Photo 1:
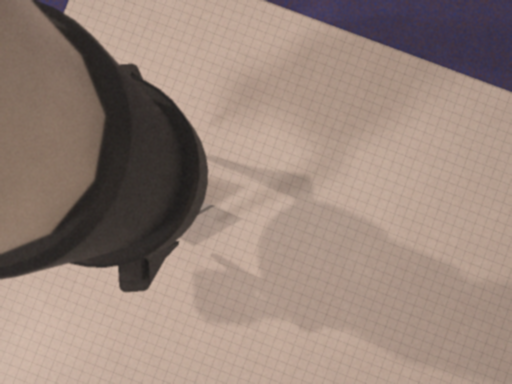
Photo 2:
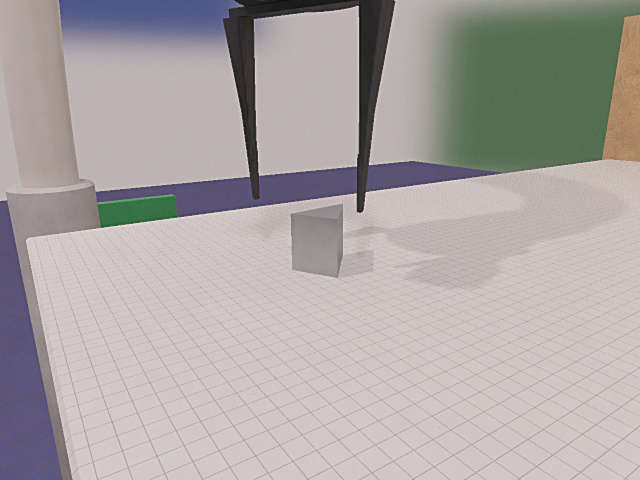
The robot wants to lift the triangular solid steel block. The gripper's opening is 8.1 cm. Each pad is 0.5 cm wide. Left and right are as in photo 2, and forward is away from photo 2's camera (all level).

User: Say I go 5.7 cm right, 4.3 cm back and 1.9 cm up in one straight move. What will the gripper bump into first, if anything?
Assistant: Nothing
